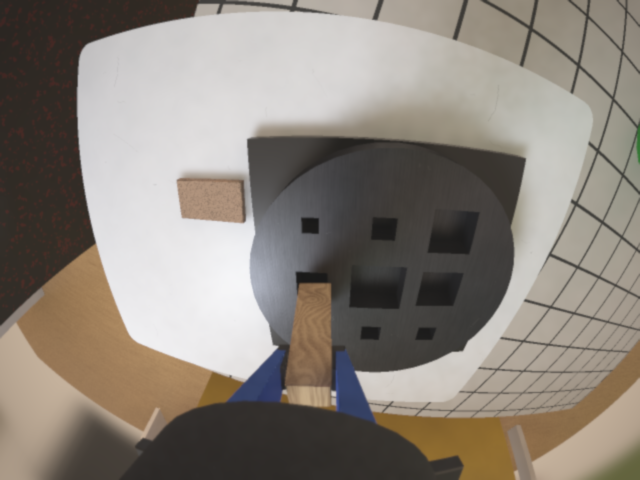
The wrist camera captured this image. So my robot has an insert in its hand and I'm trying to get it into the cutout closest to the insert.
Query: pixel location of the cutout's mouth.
(311, 285)
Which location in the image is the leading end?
(315, 295)
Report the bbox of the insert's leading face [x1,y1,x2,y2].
[300, 283, 329, 305]
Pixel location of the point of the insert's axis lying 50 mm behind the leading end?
(312, 344)
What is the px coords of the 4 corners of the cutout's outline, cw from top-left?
(295, 271), (327, 273), (327, 298), (297, 296)
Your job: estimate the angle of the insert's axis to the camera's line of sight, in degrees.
39°
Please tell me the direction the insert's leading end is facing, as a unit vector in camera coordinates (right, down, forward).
[0.00, -0.44, 0.90]
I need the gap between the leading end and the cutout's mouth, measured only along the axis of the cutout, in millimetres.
4.2 mm
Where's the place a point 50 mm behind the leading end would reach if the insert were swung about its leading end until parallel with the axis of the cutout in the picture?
(305, 344)
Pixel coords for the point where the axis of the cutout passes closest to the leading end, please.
(310, 288)
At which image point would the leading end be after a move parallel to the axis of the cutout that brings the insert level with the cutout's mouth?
(316, 291)
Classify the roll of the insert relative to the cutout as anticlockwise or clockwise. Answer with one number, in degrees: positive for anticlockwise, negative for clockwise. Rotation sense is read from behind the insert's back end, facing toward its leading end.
1
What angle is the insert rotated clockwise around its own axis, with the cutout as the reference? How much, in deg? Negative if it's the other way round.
-1
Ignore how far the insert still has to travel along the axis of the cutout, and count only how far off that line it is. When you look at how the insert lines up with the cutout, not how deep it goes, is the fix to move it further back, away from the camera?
No
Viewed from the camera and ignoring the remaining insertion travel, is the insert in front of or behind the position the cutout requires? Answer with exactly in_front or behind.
behind
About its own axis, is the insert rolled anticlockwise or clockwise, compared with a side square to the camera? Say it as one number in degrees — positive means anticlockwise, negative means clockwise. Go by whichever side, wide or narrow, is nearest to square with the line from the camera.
5
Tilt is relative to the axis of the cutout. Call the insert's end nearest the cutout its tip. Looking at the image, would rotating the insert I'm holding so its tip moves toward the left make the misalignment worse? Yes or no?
Yes
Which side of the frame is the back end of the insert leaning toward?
Right
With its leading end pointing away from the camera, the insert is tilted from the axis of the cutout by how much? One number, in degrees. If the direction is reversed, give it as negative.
1
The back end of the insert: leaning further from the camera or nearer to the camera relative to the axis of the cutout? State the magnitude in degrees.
Nearer, 1°
